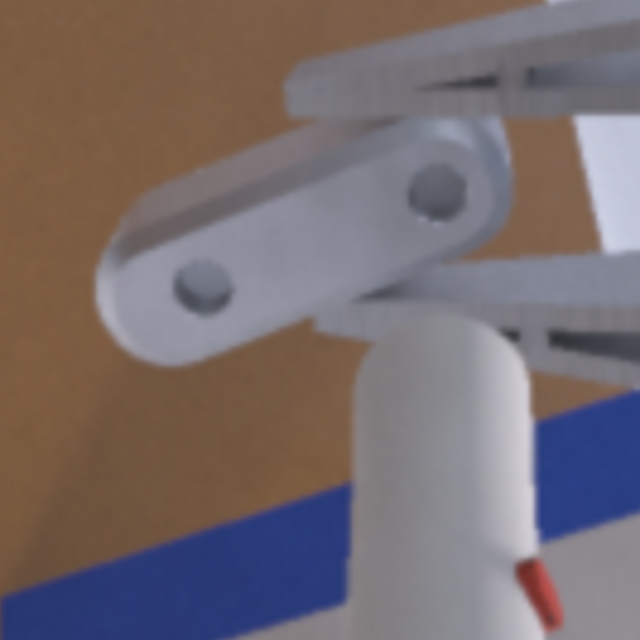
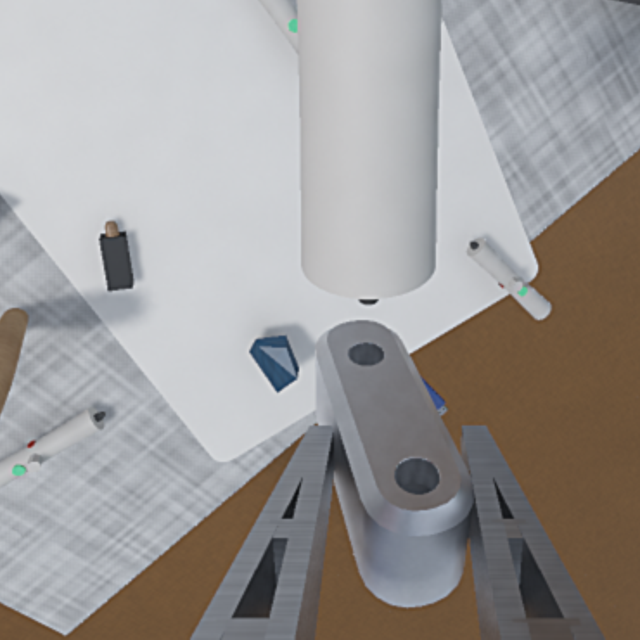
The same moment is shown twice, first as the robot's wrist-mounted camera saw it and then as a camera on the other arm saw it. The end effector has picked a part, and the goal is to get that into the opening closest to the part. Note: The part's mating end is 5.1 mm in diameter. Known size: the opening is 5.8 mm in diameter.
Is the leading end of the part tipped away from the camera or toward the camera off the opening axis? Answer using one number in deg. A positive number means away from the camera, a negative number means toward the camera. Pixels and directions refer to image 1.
-1
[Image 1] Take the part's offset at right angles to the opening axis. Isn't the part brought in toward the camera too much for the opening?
No
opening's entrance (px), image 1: (437, 193)
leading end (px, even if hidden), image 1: (441, 370)
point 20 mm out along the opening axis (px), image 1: (438, 264)
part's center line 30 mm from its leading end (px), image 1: (443, 556)
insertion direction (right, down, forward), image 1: [-0.01, -0.30, 0.95]
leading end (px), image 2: (368, 299)
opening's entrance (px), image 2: (417, 475)
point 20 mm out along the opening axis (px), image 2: (428, 352)
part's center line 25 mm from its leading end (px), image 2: (369, 72)
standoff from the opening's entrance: 26.6 mm
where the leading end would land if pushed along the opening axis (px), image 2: (362, 471)
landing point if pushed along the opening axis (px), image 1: (440, 262)
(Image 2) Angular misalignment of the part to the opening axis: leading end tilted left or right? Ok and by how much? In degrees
right, 1°
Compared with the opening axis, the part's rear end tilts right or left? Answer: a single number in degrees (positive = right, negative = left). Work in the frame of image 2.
-1
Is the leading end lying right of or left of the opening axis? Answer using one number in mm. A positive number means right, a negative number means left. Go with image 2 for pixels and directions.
-7.0
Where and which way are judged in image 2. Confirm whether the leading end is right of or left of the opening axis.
left
